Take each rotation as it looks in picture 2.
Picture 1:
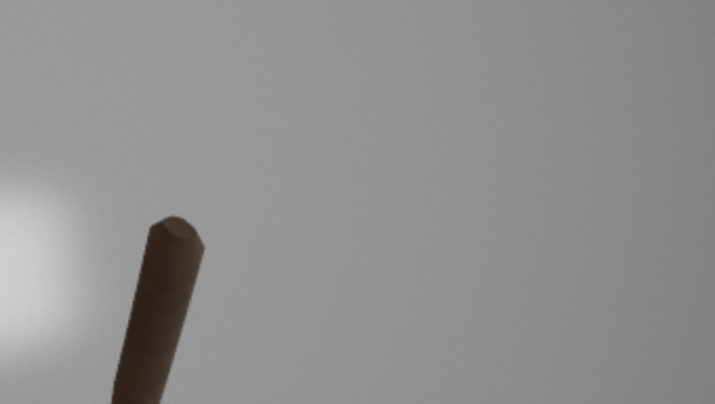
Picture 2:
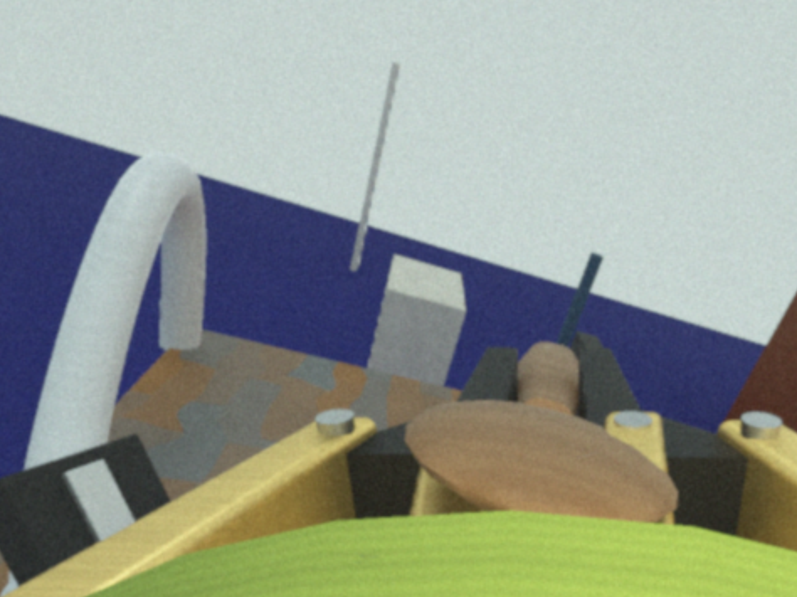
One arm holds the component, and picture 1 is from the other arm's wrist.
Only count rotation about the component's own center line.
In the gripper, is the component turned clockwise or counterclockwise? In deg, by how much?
13.6 degrees clockwise
